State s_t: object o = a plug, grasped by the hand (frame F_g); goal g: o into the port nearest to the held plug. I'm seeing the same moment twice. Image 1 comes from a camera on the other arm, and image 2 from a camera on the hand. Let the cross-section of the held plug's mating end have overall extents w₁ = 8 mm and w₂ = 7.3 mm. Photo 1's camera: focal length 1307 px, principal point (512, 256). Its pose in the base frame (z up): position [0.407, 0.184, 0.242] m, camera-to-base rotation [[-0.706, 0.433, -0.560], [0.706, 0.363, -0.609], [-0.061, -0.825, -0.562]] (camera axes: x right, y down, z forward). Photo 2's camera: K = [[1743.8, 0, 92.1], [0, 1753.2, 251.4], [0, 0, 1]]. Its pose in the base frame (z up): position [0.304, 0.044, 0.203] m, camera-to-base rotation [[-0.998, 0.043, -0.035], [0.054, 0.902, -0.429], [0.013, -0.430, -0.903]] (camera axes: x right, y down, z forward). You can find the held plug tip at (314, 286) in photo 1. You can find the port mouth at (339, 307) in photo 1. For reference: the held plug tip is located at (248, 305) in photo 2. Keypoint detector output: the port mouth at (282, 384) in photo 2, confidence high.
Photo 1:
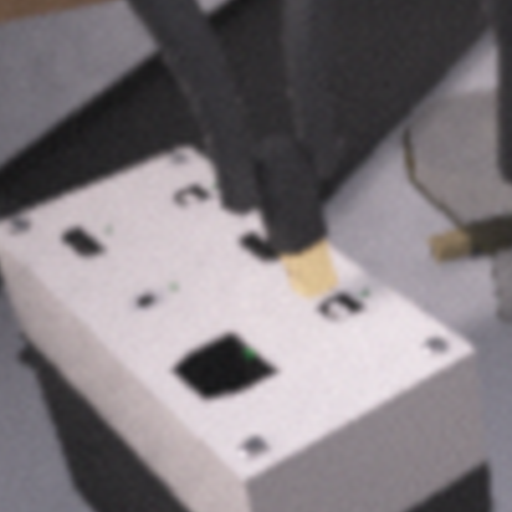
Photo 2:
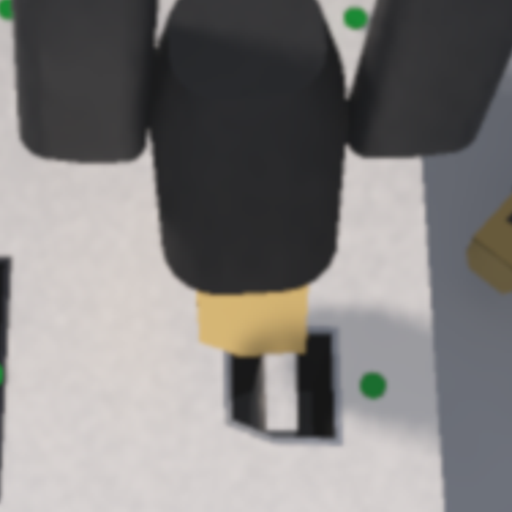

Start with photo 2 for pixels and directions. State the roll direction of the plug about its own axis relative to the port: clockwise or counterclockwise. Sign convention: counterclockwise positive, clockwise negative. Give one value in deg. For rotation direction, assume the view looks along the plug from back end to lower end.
3
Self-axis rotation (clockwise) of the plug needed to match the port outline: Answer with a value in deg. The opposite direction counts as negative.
3
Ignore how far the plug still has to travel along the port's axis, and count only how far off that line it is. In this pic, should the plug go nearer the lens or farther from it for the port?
Nearer
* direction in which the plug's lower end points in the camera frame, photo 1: [0.15, 0.79, 0.59]
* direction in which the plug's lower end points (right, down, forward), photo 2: [0.08, 0.46, 0.88]
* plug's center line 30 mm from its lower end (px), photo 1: (275, 164)
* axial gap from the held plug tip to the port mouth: 5 mm
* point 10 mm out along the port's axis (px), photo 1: (332, 267)
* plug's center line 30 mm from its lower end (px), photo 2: (246, 72)
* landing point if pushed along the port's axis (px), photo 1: (317, 304)
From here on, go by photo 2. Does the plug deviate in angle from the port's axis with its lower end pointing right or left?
right
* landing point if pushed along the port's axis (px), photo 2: (242, 330)
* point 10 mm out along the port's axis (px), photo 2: (298, 330)
